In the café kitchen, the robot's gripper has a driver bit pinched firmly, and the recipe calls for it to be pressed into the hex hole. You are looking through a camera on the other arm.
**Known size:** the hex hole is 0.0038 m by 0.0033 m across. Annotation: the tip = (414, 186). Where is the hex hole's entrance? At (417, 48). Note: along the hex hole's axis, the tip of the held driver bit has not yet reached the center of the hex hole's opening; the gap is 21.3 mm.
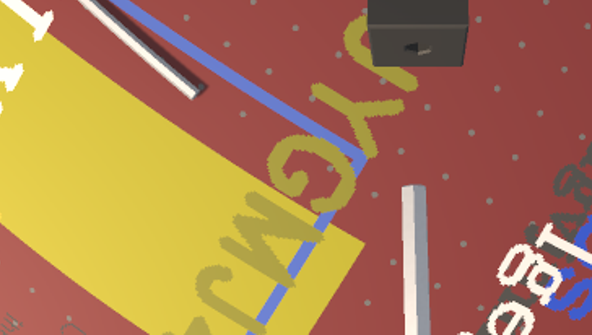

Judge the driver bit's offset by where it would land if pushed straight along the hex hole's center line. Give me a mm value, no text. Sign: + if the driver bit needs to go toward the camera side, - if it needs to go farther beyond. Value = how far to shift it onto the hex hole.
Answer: -3.5

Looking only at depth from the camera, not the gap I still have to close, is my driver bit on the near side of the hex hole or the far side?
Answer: It's on the near side.

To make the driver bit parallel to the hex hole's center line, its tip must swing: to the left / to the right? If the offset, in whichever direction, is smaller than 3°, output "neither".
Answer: neither

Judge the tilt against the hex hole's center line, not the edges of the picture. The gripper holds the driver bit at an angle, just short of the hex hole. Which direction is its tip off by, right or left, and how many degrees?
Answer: Left, 2 degrees

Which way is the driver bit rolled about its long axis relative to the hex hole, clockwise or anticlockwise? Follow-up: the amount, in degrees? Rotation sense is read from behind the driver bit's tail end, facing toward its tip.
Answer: Unclear from this view: probably between 2° clockwise and 27° anticlockwise. I'd look again from closer, or from another side.

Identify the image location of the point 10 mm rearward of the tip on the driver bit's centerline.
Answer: (415, 262)

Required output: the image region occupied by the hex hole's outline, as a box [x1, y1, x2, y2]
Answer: [406, 43, 429, 53]

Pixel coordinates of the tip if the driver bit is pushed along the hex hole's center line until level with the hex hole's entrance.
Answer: (414, 38)

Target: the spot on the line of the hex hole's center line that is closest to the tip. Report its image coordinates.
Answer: (417, 192)
